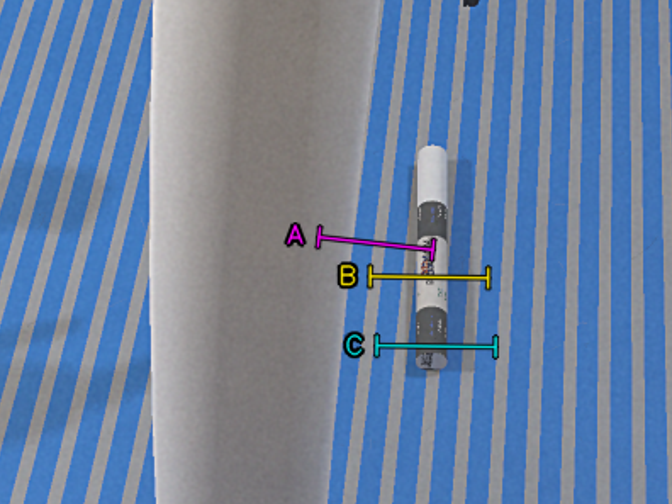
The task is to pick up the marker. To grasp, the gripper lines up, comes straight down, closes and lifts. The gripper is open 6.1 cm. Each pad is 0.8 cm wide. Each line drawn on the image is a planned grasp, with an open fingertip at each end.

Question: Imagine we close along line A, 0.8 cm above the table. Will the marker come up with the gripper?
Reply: No
